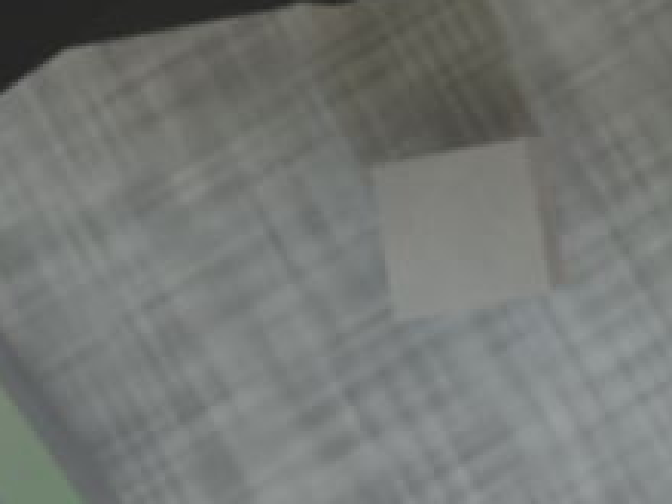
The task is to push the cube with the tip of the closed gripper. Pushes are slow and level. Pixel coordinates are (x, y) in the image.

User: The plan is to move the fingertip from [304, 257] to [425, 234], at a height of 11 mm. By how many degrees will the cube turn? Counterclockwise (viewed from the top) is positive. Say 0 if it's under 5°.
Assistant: 0
